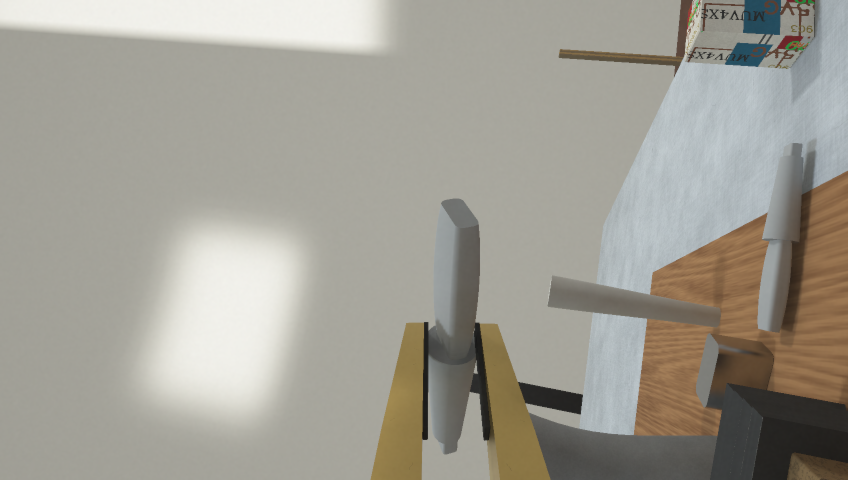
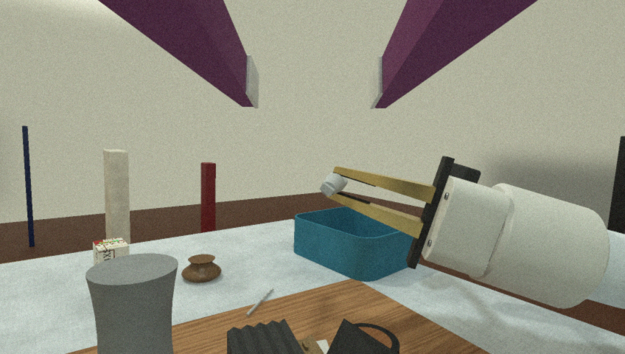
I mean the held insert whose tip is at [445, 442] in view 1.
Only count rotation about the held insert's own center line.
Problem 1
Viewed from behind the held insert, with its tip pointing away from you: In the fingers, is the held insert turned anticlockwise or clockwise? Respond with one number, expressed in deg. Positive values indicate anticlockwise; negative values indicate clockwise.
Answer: 18

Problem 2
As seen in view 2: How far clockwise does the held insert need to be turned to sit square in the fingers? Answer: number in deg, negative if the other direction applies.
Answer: -18
